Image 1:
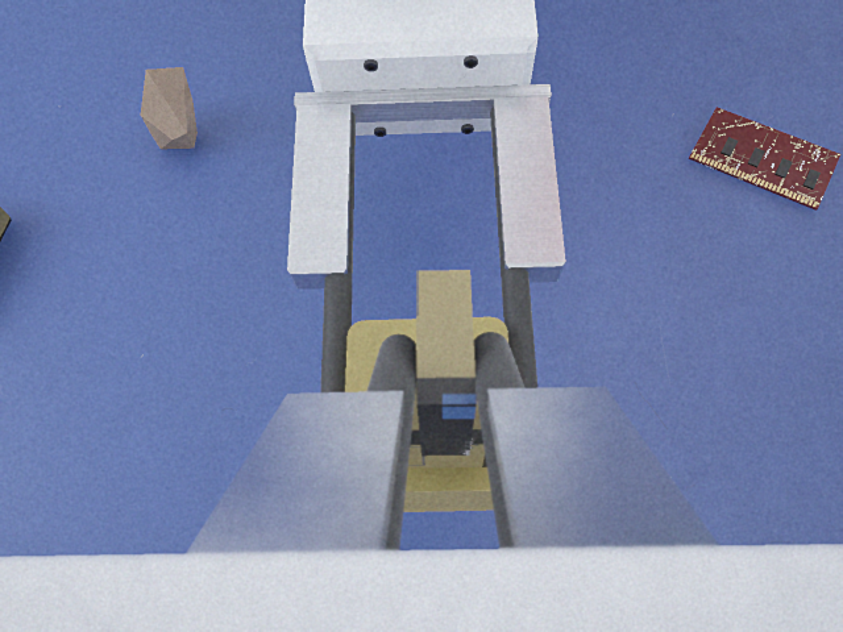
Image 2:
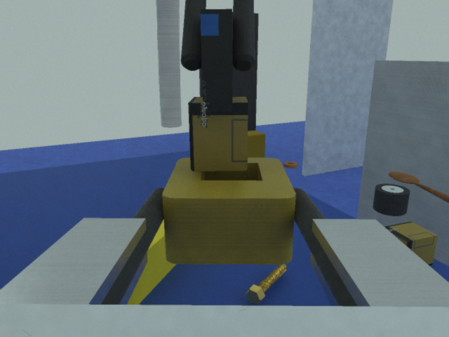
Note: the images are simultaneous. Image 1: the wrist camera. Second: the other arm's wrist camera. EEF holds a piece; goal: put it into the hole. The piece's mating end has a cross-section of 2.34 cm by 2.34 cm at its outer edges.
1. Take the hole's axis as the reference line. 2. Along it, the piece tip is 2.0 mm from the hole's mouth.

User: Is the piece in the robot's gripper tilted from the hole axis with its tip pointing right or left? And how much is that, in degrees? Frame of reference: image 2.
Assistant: 0.5° right
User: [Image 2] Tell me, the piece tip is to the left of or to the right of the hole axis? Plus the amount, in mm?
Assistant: 5 mm left
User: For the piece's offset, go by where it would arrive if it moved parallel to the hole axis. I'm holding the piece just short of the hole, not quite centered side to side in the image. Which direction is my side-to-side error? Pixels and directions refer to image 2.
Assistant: Leftward.
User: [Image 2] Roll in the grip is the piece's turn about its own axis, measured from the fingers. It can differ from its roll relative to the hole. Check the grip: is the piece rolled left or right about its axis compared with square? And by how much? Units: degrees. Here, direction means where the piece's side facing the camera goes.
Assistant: 0.0°
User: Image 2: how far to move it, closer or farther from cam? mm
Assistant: closer, 4 mm
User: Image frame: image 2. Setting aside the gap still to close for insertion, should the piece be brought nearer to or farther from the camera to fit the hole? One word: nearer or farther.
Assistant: nearer
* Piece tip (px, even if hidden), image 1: x=443, y=427
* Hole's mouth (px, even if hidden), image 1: x=425, y=415
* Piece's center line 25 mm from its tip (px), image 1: x=443, y=396
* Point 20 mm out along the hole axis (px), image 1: x=423, y=390
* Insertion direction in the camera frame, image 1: [0.03, 0.46, 0.89]
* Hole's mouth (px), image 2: x=231, y=171
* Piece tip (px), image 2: x=219, y=163
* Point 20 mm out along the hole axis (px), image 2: x=231, y=125
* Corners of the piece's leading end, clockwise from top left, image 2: x=197, y=157, x=244, y=157, x=245, y=171, x=192, y=171
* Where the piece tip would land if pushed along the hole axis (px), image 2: x=219, y=168
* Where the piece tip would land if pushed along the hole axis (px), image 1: x=443, y=429
